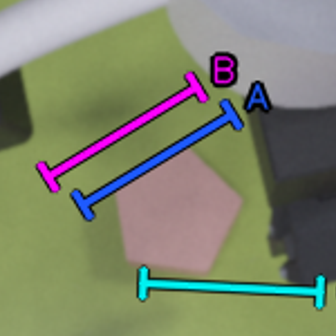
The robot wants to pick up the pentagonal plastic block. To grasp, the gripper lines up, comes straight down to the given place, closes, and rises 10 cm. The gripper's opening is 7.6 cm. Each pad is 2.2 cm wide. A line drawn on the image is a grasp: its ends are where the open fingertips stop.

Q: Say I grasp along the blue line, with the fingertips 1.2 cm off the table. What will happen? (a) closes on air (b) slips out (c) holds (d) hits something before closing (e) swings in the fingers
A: c
